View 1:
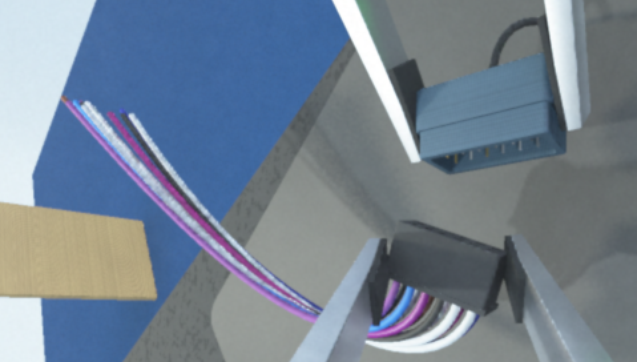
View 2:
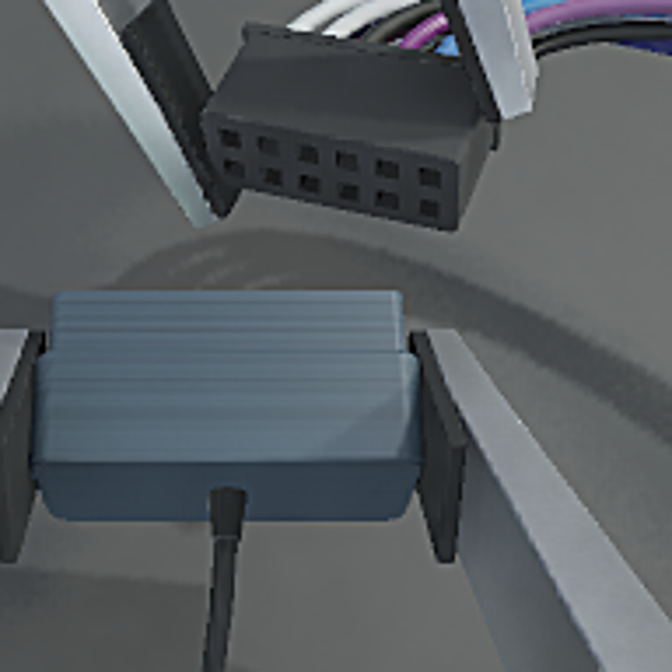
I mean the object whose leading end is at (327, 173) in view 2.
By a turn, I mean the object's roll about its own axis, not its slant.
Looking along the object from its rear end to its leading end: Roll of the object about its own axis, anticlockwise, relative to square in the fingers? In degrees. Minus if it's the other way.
25
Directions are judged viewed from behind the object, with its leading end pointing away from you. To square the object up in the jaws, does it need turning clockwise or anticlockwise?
Clockwise
